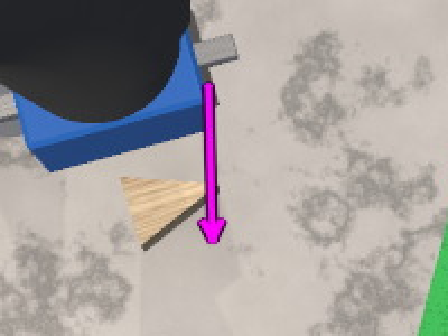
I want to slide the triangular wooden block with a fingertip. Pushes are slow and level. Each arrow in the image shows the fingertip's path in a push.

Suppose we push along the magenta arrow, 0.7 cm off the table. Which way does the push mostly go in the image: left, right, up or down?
down

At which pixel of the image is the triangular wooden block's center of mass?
(161, 206)

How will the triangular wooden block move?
It slides, and turns clockwise by about 60° (seen from above).
